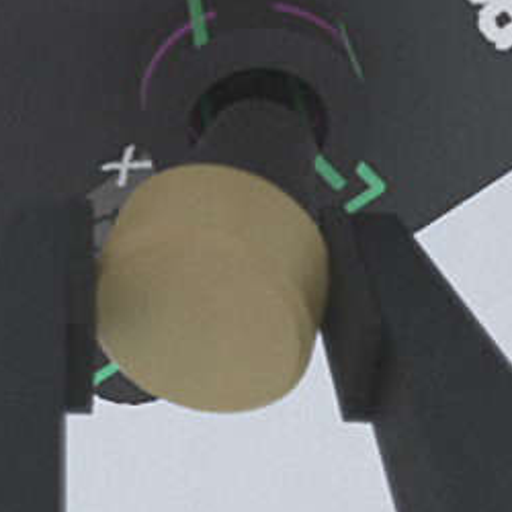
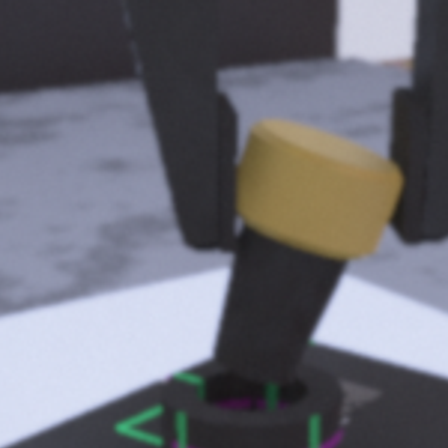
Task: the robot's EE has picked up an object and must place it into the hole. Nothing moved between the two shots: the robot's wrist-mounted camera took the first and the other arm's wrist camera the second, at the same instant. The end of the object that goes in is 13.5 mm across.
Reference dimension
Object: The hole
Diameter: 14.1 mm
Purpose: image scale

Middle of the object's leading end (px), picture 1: (262, 145)
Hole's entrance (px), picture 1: (258, 128)
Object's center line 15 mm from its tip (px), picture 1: (229, 233)
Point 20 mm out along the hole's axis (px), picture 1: (287, 254)
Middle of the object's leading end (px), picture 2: (251, 365)
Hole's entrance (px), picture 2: (251, 389)
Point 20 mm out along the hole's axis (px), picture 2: (252, 232)
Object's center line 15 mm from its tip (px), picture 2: (291, 252)
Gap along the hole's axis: 3.2 mm
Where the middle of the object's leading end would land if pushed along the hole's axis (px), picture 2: (251, 389)
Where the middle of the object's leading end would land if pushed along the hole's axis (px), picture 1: (258, 128)
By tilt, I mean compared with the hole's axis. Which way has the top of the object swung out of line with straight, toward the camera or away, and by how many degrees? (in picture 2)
Away from the camera, 2°
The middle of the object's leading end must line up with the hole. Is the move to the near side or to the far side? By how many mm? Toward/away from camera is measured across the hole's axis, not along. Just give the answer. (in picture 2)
0.0 mm
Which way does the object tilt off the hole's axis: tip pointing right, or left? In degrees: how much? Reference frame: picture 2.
18° left
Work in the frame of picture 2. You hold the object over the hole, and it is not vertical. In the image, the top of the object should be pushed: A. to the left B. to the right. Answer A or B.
A
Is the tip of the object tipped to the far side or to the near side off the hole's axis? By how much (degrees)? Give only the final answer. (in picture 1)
6° to the far side
